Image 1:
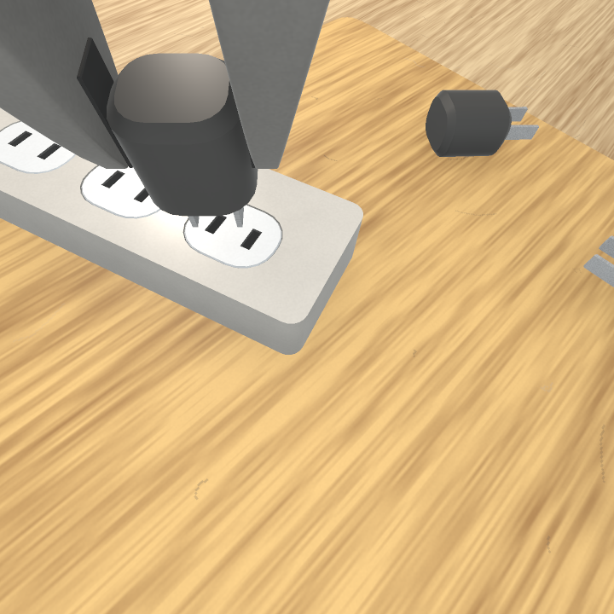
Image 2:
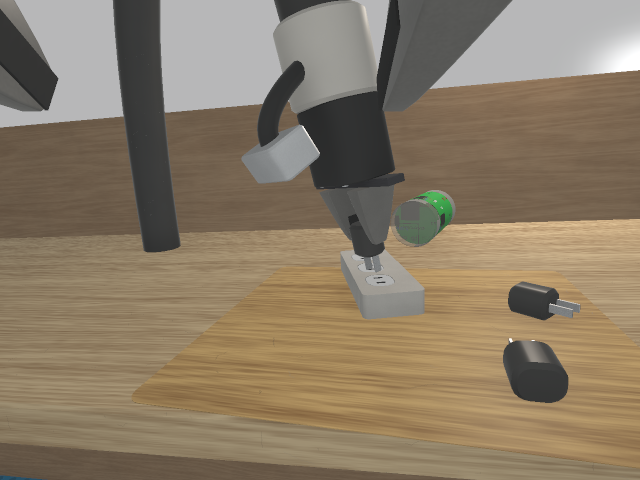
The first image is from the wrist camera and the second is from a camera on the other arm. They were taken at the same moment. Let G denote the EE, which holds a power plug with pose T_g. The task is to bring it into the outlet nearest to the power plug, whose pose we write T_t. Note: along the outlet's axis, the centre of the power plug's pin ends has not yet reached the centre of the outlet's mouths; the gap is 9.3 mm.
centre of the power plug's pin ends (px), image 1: (218, 218)
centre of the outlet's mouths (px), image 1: (233, 231)
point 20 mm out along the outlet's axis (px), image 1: (227, 182)
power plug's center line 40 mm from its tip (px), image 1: (178, 104)
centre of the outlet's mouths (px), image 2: (379, 280)
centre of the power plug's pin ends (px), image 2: (374, 270)
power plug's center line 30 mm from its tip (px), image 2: (366, 238)
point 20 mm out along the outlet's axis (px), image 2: (378, 258)
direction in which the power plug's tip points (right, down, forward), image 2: [0.24, 0.94, 0.24]
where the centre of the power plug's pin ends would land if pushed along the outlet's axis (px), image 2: (374, 280)
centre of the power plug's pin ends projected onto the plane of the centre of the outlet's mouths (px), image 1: (222, 239)
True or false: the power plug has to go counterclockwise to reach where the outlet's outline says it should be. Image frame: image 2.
False.
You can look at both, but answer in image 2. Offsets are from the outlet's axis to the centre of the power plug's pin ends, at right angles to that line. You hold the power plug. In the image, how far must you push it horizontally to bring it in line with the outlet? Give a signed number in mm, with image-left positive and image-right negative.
-4.6 mm
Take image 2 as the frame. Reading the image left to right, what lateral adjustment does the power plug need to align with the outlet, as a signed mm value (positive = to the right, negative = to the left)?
+4.6 mm
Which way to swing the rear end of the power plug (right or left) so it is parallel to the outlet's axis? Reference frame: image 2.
right
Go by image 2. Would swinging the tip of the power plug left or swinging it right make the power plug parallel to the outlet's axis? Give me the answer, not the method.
left
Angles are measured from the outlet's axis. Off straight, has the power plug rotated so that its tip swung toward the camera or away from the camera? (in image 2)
Away from the camera
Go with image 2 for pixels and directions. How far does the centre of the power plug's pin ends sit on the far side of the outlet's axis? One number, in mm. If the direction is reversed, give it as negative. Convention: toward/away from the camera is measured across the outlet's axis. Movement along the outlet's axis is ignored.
0.3
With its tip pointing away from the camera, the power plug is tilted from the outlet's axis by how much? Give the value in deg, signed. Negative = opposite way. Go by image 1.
8
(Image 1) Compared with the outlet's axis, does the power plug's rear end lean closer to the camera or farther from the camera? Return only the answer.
closer
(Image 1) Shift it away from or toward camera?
Away
